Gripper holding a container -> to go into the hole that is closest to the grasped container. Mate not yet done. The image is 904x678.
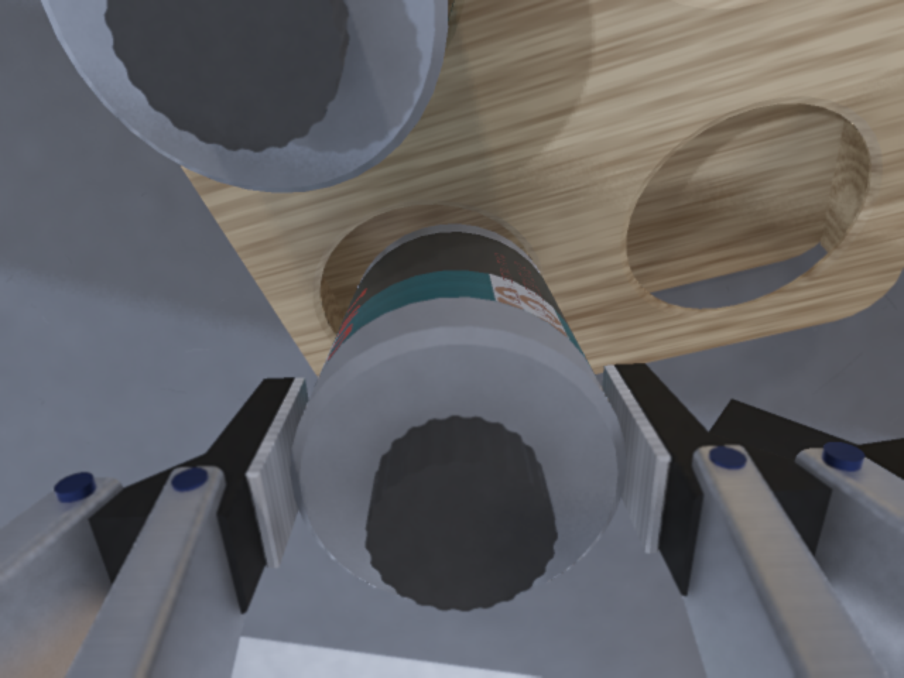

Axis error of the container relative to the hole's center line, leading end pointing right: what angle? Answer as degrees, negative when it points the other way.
1
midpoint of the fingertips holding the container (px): (456, 411)

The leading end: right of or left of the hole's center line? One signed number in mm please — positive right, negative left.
6.1

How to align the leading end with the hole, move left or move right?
left

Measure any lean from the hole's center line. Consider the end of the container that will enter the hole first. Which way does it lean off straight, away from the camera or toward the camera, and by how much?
Away from the camera, 20°

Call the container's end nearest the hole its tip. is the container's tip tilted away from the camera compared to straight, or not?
yes
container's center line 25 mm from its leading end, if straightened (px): (457, 386)
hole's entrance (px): (430, 303)
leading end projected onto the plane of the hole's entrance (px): (450, 300)
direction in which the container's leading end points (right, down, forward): [-0.01, -0.40, 0.92]
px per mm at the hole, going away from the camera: 2.6
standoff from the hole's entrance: 8.9 mm
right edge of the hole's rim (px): (538, 296)
